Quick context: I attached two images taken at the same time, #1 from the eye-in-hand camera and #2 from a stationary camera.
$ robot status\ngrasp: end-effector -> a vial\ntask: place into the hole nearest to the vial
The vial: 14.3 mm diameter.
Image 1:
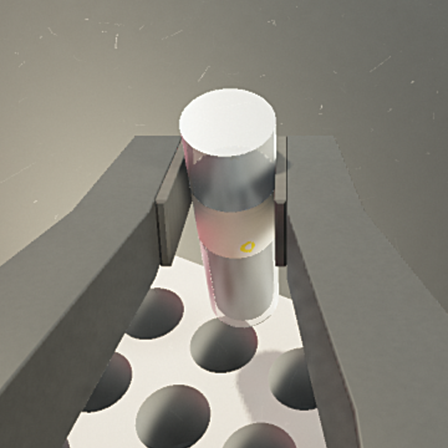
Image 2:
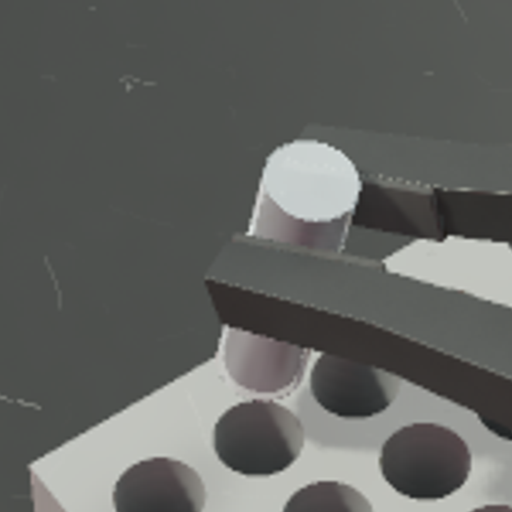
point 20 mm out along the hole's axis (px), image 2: (257, 367)
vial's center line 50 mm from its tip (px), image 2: (309, 187)
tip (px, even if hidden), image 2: (260, 366)
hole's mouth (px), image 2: (258, 437)
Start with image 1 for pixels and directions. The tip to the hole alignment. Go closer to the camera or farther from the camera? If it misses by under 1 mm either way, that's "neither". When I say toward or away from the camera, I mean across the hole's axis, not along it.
closer
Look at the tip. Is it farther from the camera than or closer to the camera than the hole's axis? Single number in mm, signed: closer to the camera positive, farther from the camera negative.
-1.4
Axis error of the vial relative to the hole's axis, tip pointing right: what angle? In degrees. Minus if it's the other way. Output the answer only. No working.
0
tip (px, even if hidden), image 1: (244, 298)
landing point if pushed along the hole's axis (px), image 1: (248, 334)
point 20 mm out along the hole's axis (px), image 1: (214, 282)
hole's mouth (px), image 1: (224, 343)
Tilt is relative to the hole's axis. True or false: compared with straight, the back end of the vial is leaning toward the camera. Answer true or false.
true
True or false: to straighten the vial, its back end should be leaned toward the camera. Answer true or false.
false
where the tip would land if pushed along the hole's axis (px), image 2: (260, 408)
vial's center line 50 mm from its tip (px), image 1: (228, 129)
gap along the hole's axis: 12.1 mm
